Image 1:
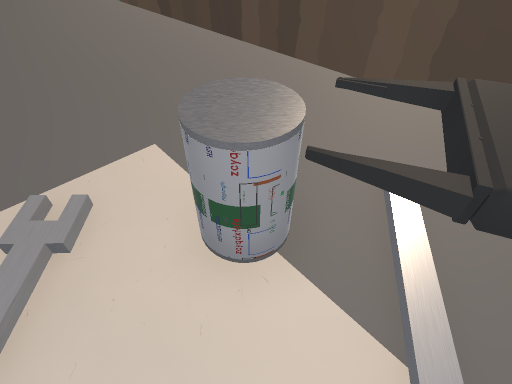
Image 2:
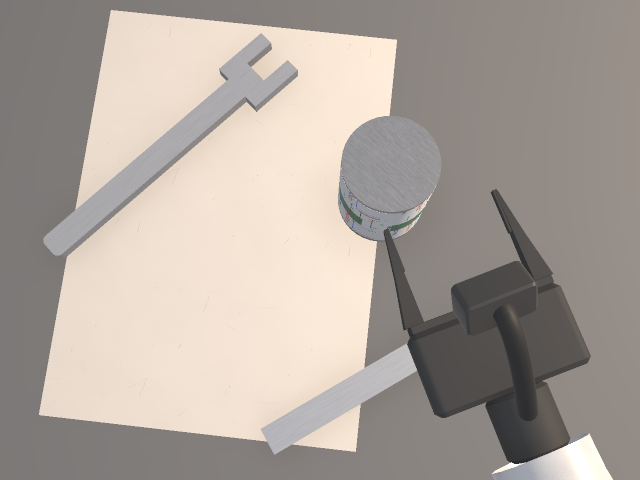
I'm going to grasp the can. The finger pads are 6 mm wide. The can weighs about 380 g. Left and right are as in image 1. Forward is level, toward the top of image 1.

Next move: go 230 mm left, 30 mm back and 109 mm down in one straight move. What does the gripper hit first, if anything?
The can
